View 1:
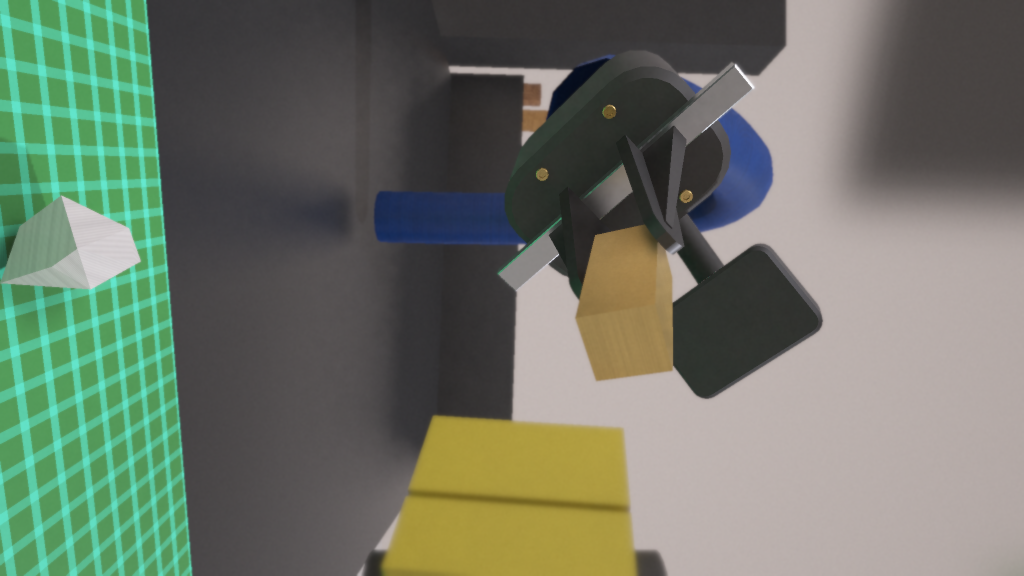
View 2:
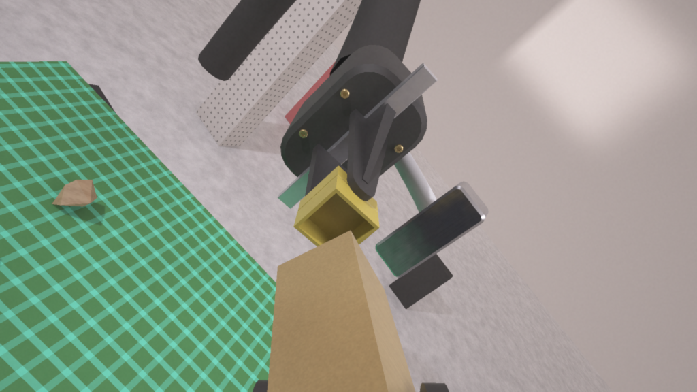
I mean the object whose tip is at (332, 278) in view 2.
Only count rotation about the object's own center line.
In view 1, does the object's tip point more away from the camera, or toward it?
toward
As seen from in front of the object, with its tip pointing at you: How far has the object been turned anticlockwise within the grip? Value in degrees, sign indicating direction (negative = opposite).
-26.8
